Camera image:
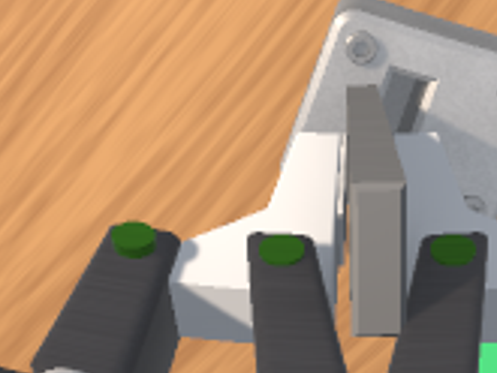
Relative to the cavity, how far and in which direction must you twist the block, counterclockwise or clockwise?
Twist it 19° clockwise.
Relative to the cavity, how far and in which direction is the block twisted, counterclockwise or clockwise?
It's twisted 19° counterclockwise.
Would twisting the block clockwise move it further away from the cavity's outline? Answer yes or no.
No
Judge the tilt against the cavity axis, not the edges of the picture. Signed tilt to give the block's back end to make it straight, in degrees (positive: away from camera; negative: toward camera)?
+3°
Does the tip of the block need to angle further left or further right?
Further right
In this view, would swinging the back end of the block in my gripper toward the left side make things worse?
No
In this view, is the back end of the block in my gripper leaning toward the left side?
No
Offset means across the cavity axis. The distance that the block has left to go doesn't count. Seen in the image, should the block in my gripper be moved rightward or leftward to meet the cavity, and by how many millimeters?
Rightward, 5 mm
